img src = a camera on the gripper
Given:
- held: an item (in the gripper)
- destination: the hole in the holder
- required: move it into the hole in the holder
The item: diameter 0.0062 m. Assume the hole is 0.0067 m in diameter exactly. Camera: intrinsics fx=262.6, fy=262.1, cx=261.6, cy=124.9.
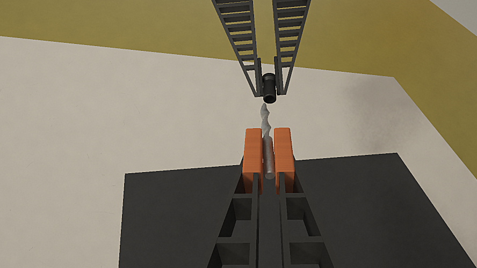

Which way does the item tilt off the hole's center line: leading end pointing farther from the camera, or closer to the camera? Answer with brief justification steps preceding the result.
Leading end at [264, 106]
50 mm back along its center line: [268, 158]
If it were straight, that would be at [265, 169]
The difference has a component of 9.2 px closer to the camera
At about 1.02 px/mm, that's 9.2 / 1.02 = 9.0 mm
Its rear end leans asin(9.0 / 50) = 10° that way, so its leading end points farther from the camera
Answer: farther
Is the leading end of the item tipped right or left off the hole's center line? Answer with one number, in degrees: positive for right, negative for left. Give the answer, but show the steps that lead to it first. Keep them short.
Leading end at [264, 106]
50 mm back along its center line: [268, 158]
If it were straight, that would be at [265, 169]
The difference has a component of 3.8 px right
At about 1.84 px/mm, that's 3.8 / 1.84 = 2.1 mm
Its rear end leans asin(2.1 / 50) = 2° that way, so its leading end points left
Answer: -2
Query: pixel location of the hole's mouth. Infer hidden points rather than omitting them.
[269, 99]
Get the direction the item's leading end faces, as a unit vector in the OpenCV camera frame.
[-0.04, -0.61, 0.79]
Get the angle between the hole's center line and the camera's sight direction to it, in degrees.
43 deg
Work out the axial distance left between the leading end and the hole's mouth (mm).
6.0 mm
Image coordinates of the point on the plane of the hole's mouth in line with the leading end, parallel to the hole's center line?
[264, 100]
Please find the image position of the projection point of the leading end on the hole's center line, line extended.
[270, 105]
